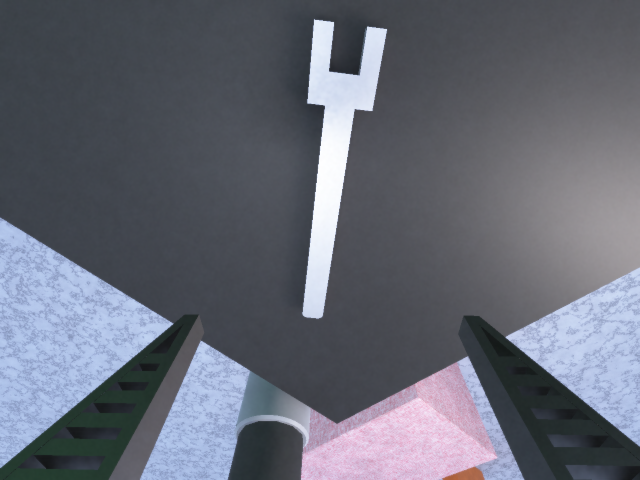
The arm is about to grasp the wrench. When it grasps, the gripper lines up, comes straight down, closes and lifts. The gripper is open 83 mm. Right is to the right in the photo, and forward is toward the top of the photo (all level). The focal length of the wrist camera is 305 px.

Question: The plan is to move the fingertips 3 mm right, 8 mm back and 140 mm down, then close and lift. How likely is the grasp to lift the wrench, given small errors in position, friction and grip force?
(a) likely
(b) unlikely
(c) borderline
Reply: a

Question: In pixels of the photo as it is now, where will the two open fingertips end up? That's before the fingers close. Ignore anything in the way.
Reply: [276, 190] and [390, 189]

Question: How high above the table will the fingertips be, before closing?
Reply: 4 mm
